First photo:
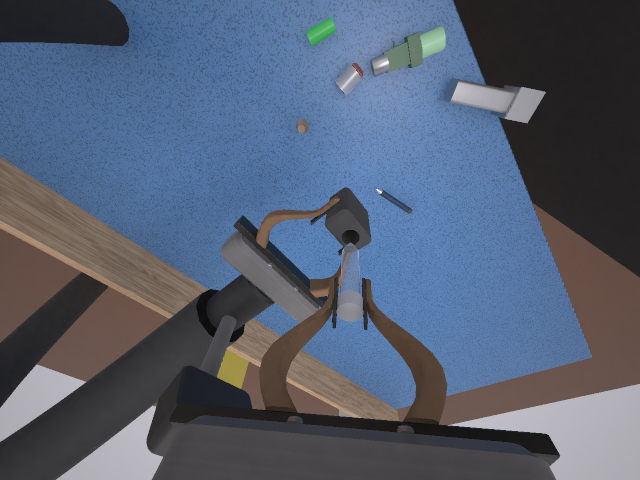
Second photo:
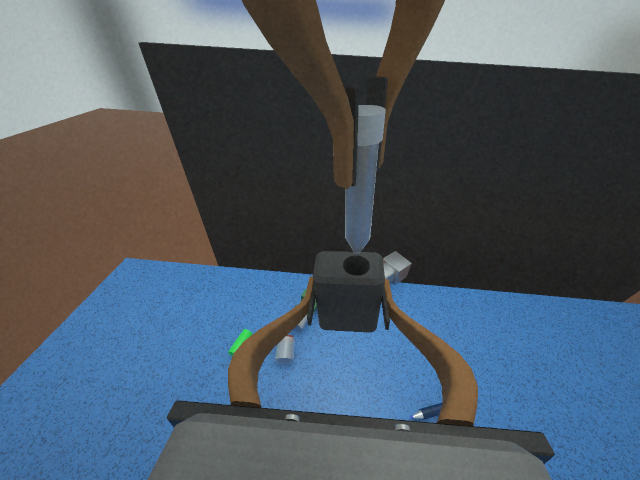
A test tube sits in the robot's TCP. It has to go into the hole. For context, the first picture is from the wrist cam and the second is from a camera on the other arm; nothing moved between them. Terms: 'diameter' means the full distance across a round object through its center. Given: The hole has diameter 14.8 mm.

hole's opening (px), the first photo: (350, 237)
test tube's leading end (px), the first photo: (350, 244)
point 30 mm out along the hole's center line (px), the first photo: (350, 259)
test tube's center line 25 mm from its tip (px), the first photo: (350, 264)
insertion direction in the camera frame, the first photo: [0.09, -0.51, 0.85]
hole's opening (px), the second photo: (356, 265)
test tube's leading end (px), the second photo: (356, 252)
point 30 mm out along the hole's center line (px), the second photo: (358, 221)
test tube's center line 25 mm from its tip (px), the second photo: (358, 212)
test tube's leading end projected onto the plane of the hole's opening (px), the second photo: (356, 265)
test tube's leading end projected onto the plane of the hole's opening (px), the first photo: (350, 237)
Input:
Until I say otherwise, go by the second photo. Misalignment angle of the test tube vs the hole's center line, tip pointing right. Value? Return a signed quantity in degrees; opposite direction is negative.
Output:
0
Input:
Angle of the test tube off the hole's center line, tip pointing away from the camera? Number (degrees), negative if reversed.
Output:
0
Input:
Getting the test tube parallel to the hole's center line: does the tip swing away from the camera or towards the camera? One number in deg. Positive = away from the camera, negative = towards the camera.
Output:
0
